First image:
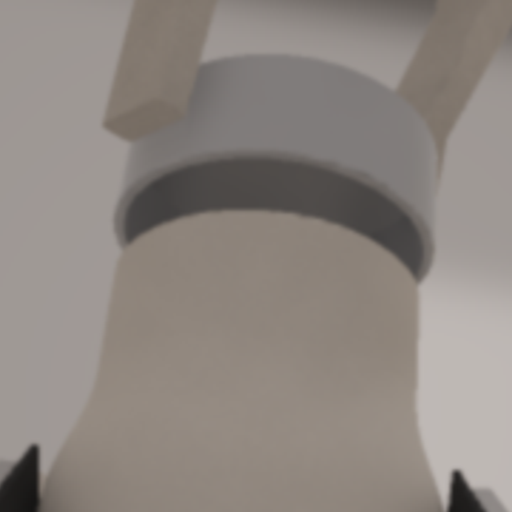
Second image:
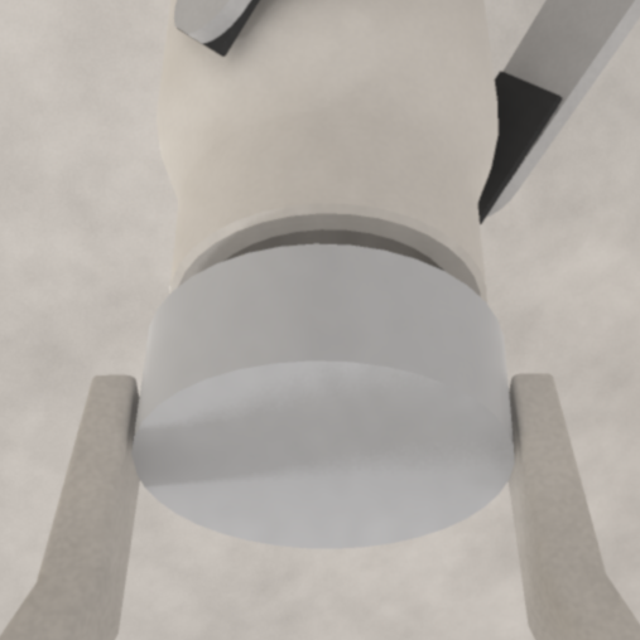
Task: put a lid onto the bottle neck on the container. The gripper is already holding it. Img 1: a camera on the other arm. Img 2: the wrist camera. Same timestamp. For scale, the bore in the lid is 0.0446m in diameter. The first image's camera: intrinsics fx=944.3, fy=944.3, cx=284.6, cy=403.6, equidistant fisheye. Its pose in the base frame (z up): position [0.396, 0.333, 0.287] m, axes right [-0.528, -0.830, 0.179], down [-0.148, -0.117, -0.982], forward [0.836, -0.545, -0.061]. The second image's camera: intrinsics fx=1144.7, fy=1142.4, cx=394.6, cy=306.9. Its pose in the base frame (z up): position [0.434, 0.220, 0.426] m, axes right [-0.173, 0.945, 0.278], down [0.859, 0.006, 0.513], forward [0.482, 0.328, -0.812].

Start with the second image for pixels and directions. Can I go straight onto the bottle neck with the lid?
Yes. It's lined up and straight, so push it straight on.
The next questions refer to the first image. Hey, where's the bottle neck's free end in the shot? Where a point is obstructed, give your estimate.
(266, 290)
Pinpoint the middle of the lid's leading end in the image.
(272, 248)
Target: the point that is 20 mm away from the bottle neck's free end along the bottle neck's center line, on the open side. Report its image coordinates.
(278, 176)
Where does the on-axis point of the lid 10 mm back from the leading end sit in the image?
(279, 193)
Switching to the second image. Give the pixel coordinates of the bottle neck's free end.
(329, 313)
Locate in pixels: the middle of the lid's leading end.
(327, 356)
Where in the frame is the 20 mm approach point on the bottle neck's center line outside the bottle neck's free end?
(329, 439)
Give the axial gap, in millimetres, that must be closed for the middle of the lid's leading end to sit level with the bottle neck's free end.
7 mm
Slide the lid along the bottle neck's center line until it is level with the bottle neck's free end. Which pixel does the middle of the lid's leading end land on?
(327, 313)
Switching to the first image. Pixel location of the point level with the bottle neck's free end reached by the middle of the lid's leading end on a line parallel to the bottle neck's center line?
(268, 291)
